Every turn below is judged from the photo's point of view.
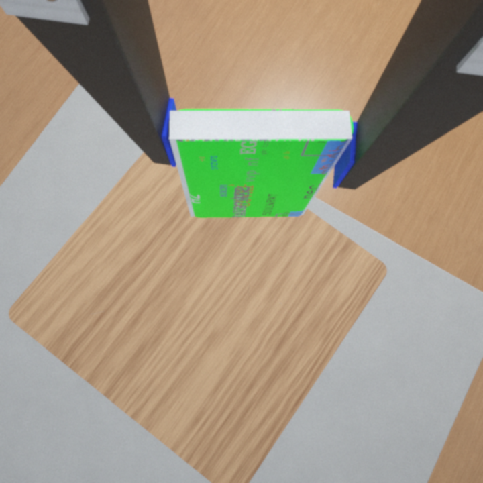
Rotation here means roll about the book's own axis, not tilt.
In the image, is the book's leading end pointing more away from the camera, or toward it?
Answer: away

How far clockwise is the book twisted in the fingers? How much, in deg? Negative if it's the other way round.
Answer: -9

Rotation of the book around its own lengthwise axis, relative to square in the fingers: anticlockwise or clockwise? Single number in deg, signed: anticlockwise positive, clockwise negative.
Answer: 9
